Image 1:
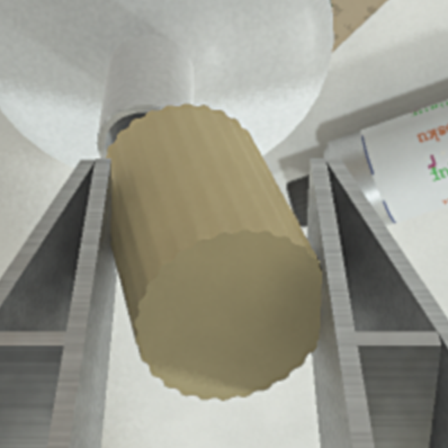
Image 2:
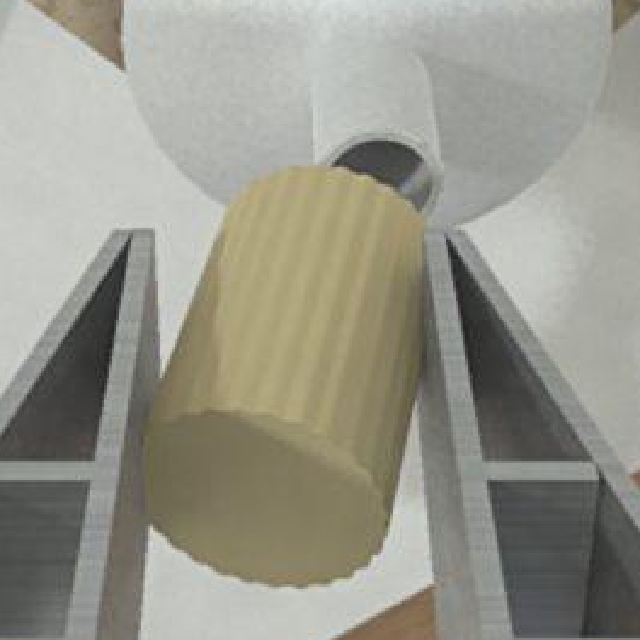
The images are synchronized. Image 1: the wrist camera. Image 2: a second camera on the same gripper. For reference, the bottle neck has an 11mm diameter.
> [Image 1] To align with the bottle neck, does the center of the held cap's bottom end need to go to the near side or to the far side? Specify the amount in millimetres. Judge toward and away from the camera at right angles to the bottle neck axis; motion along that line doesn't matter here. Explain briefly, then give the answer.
Image 1: leading end at (180, 178), bottle neck at (144, 145)
Image 2: leading end at (330, 252), bottle neck at (379, 184)
Let g be the gap along the axis, d the offset away from image 1's camera, and s the offset to the right in image 1
s ≈ 4.3 mm
In image 1 it looks 3.3 mm out along the axis: 0.57 g + 0.82 d - 0.02 s = 3.3
In image 2 it looks 5.1 mm out along the axis: 0.56 g - 0.82 d - 0.14 s = 5.1
Solving: g = 8.0 mm, d = -1.5 mm
So: Far side, 1.5 mm
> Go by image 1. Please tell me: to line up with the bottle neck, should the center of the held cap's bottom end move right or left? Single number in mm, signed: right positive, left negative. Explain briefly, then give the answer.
Leading end at (180, 178), bottle neck at (144, 145)
Gap along the axis ≈ 8.0 mm
Pushed straight on, it lands at (181, 136)
Its miss has a component of 36.9 px right
Scale that way ≈ 8.67 px/mm
Offset = 36.9 / 8.67 = 4.3 mm
So: -4.3
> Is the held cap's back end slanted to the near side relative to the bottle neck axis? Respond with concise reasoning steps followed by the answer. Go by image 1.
Leading end at (180, 178)
20 mm back along its center line: (221, 283)
If it were straight, that would be at (175, 305)
The difference has a component of 20.6 px to the near side
At about 8.19 px/mm, that's 20.6 / 8.19 = 2.5 mm
Its back end leans asin(2.5 / 20) = 7° that way, so its leading end points to the far side
So: Yes
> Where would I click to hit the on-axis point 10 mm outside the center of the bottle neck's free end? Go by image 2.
(385, 255)
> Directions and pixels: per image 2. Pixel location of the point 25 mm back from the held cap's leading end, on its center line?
(258, 498)
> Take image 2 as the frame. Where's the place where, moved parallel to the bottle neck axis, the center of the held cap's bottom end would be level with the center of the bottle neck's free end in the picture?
(327, 196)
